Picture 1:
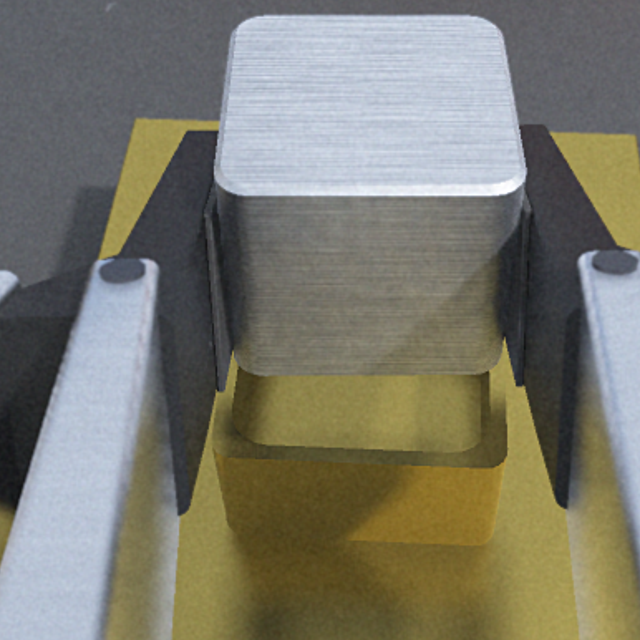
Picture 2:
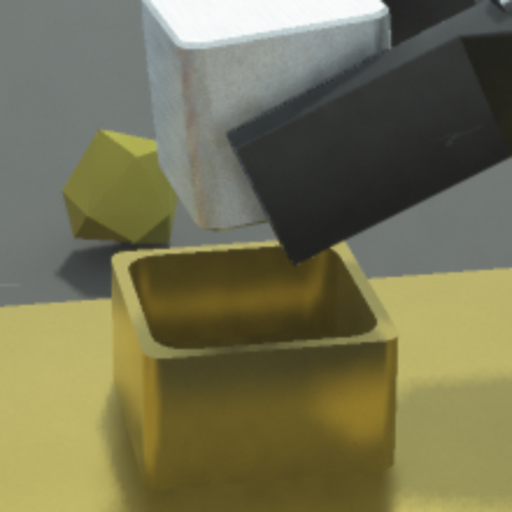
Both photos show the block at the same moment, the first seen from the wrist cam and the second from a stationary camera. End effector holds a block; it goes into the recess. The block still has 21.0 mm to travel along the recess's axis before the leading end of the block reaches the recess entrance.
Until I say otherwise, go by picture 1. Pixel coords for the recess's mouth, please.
(365, 340)
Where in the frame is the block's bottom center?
(366, 280)
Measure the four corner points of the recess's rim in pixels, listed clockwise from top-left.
(256, 242), (486, 250), (491, 454), (226, 443)
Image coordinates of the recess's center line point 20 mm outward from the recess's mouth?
(364, 258)
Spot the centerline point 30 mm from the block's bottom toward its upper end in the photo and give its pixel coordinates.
(368, 110)
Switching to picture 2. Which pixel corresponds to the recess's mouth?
(249, 294)
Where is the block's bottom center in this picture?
(276, 179)
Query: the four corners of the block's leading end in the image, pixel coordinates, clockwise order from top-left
(159, 162), (341, 129), (402, 197), (205, 234)
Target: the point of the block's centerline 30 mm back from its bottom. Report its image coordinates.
(261, 13)
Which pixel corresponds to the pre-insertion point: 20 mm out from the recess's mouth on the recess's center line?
(249, 187)
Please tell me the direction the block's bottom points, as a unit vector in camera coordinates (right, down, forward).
[0.10, 0.93, 0.35]
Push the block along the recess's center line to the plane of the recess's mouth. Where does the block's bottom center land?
(275, 290)
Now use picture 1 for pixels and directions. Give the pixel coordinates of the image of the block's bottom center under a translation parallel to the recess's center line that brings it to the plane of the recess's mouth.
(366, 366)
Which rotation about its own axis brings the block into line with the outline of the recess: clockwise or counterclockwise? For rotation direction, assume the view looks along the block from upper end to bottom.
Clockwise
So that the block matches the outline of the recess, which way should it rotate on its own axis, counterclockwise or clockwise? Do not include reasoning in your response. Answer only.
Clockwise
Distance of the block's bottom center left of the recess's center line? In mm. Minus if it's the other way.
-0.2
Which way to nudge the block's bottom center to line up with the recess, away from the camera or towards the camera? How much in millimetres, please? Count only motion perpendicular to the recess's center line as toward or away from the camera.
Away, 4.8 mm
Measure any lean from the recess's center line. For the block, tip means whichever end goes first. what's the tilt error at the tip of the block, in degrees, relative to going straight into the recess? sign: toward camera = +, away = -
+5°
